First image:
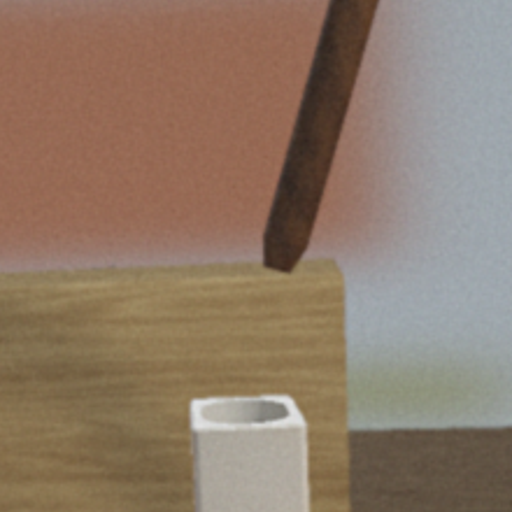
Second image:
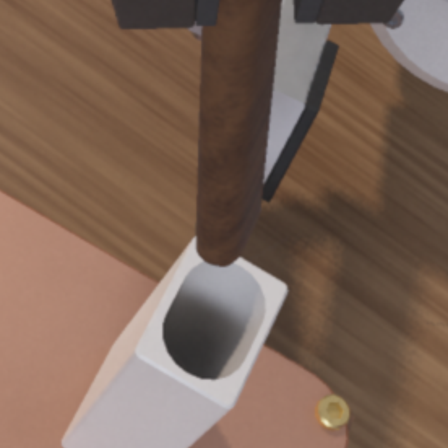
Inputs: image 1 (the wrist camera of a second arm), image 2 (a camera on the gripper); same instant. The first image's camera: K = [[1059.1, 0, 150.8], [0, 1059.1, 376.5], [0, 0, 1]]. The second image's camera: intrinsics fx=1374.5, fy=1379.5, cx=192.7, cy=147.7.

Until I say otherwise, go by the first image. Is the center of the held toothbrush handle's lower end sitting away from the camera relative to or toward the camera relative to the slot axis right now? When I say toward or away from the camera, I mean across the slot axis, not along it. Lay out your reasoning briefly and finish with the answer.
The first image: bottom at [276, 270], slot at [244, 411]
The second image: bottom at [227, 243], slot at [214, 318]
Let g be the gap along the axis, d the offset away from the first image's camera, and s the offset to the right in the first image
s ≈ 5.2 mm
In the first image it looks 19.5 mm out along the axis: 0.98 g + 0.2 d = 19.5
In the second image it looks 7.8 mm out along the axis: 0.47 g - 0.87 d - 0.15 s = 7.8
Solving: g = 19.7 mm, d = 0.8 mm
=> Away
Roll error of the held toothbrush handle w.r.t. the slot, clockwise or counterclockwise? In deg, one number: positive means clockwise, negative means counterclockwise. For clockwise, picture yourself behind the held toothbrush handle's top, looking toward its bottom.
-1
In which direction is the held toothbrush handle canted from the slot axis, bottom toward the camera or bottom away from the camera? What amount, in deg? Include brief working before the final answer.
If it were straight, the held toothbrush handle would be seen about 86° from end-on
It's seen about 89° from end-on
Its top leans 89 - 86 = 3° away from the camera, so its bottom points toward the camera
=> Toward, 3°
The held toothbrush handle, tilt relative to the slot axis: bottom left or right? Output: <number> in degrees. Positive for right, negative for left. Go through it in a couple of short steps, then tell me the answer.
Bottom at [276, 270]
30 mm back along its center line: [338, 55]
If it were straight, that would be at [269, 47]
The difference has a component of 68.7 px right
At about 7.49 px/mm, that's 68.7 / 7.49 = 9.2 mm
Its top leans asin(9.2 / 30) = 18° that way, so its bottom points left
=> -18
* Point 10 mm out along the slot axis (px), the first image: [241, 341]
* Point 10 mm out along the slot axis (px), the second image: [239, 291]
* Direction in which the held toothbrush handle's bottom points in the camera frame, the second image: [-0.01, 0.57, 0.82]
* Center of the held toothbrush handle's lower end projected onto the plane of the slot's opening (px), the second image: [180, 301]
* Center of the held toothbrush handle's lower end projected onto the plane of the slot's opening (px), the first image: [280, 408]
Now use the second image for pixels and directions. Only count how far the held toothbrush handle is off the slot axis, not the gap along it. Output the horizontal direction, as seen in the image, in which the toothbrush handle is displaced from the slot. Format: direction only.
left
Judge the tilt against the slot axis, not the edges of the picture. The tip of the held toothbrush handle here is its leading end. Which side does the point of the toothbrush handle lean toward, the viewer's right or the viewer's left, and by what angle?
The viewer's right, 17°
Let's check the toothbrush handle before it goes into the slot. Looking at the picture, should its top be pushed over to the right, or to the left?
Right
